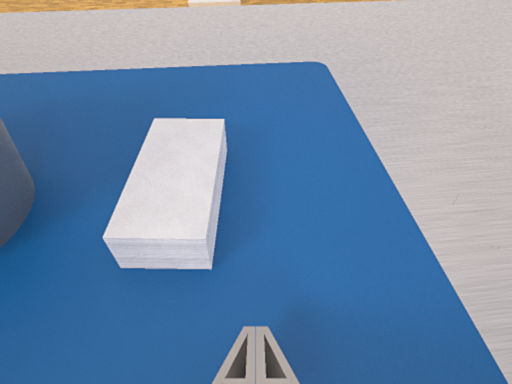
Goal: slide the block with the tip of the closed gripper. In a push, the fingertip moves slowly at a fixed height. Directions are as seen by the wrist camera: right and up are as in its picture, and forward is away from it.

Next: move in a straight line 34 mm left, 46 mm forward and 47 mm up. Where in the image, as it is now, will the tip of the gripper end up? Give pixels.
(189, 205)

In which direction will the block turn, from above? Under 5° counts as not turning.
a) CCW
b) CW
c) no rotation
c

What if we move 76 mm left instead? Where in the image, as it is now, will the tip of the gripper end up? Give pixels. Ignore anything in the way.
(42, 343)

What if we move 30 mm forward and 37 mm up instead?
(256, 230)
